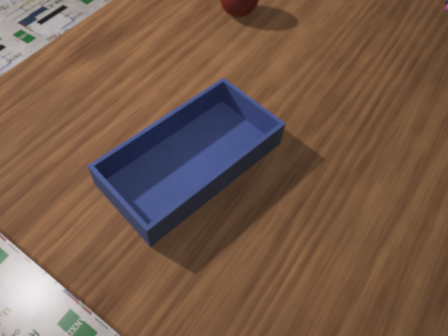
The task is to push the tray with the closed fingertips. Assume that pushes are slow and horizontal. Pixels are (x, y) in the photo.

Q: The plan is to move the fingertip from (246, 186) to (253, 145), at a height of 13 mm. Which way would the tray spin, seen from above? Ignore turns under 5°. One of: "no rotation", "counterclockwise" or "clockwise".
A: counterclockwise
